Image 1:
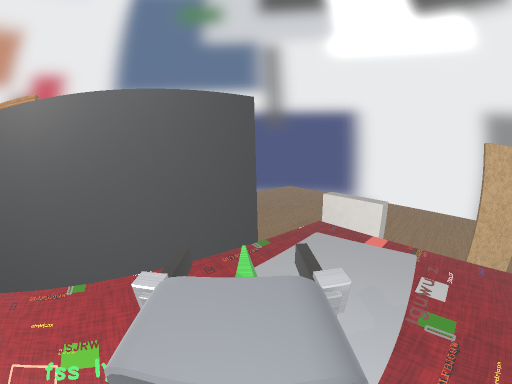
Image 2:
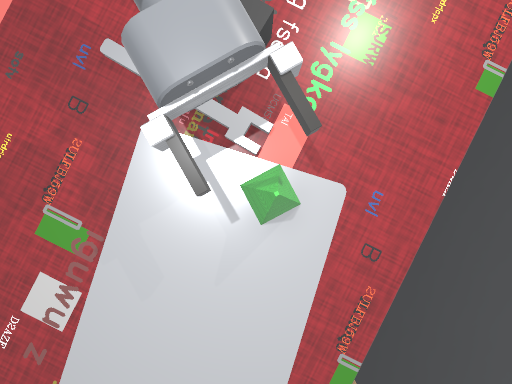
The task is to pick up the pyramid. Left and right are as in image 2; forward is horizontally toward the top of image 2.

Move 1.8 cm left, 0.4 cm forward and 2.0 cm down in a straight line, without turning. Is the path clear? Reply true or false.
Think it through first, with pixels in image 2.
Path of the gripper's tip: (259, 162) to (237, 160)
Height above the table: 10.8 cm to 8.7 cm
Nothing is in the way.
Answer: true
